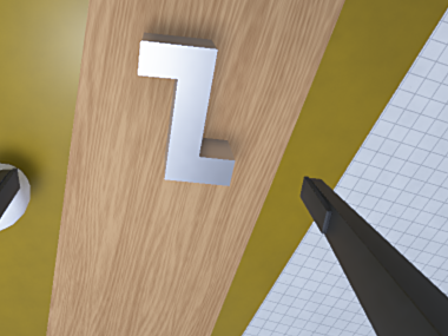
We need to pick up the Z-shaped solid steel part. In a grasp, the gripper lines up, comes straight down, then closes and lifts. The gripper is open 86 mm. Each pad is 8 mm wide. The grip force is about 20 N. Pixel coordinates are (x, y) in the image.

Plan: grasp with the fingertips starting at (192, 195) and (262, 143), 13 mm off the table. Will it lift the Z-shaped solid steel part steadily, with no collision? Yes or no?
No
